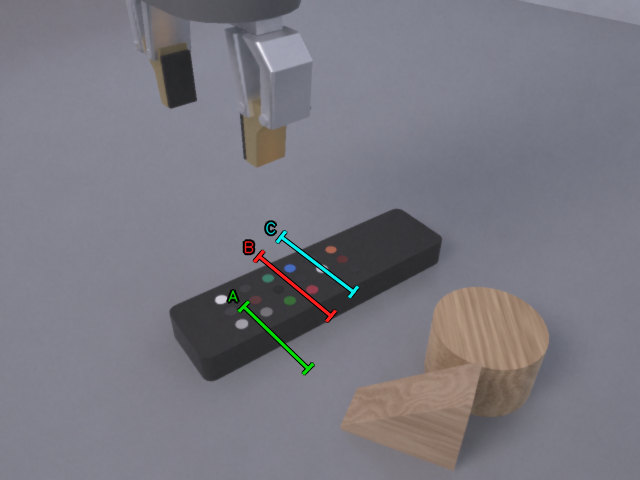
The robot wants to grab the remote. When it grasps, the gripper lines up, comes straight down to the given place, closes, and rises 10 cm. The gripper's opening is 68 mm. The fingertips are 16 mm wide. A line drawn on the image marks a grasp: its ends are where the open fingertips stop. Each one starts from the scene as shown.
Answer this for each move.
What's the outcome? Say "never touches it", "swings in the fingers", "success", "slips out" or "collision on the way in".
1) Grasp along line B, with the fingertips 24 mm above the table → never touches it
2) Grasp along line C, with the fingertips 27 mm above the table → never touches it
